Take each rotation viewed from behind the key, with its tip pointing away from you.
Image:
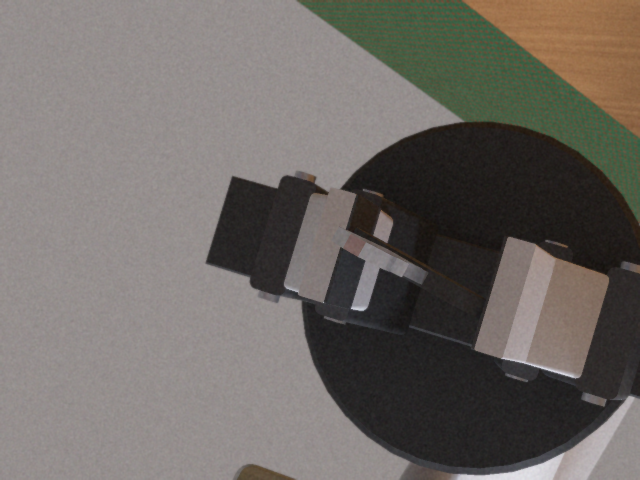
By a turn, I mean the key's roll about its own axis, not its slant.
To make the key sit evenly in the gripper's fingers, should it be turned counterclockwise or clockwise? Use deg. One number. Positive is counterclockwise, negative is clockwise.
-12.9

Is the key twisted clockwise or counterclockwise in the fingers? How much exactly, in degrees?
Counterclockwise, 12.9°
